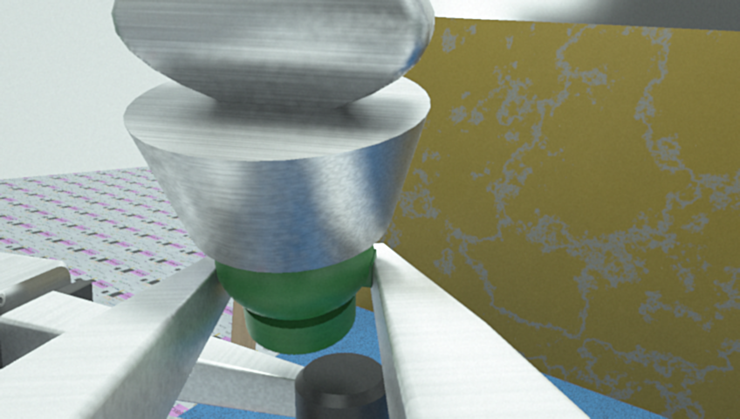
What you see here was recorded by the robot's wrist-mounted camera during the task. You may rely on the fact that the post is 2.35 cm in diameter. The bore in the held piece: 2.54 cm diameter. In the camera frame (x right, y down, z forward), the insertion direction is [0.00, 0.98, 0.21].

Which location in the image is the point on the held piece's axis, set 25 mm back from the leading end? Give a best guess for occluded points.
(294, 231)
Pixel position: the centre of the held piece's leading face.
(301, 314)
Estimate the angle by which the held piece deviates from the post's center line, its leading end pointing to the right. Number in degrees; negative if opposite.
2
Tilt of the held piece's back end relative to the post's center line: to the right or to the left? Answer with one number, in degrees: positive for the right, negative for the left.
-2
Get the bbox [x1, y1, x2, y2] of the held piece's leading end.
[246, 280, 355, 355]
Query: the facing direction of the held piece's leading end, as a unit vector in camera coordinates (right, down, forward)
[0.00, 0.86, 0.51]
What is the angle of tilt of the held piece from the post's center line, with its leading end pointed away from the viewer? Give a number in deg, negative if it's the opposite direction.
18
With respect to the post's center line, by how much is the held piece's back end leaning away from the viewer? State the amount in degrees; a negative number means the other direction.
-18
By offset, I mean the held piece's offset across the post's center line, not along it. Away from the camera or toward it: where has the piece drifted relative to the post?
Away from it
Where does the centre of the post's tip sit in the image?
(343, 372)
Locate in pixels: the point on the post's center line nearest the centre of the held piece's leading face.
(342, 328)
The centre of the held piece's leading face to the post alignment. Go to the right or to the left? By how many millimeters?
10.0 mm right
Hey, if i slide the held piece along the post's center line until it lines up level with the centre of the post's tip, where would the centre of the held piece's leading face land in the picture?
(302, 355)
